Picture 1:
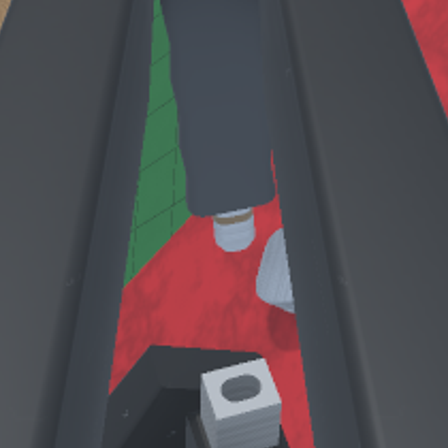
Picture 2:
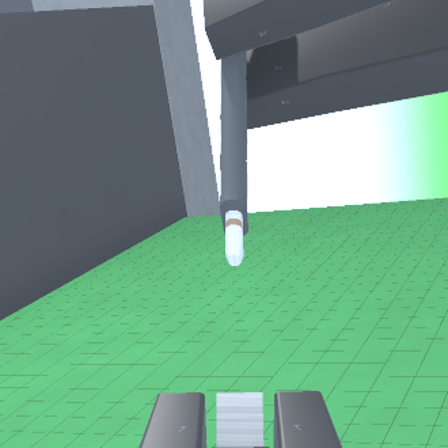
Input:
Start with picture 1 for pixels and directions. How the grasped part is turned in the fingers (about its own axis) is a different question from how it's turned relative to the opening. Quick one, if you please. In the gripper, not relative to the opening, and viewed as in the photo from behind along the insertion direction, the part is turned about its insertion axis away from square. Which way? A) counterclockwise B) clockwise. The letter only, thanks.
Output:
A
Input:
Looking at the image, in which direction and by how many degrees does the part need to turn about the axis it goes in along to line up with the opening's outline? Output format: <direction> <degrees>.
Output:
counterclockwise 6
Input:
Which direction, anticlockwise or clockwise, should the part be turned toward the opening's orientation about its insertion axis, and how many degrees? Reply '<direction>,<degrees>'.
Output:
anticlockwise,6
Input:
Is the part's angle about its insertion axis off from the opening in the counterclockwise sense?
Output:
No.
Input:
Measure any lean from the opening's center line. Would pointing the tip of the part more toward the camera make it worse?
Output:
No
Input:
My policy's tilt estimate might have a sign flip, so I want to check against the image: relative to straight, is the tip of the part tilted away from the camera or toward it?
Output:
The tip is tilted away from the camera.
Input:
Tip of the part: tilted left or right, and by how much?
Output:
Right by 5°
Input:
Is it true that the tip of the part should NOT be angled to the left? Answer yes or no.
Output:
no
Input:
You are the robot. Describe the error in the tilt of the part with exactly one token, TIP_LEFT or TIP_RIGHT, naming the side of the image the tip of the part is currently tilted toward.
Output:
TIP_RIGHT
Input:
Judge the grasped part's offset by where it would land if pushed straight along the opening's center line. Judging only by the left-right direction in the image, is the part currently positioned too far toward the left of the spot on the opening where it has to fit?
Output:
Yes
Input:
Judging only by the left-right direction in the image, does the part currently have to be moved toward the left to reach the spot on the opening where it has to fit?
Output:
No
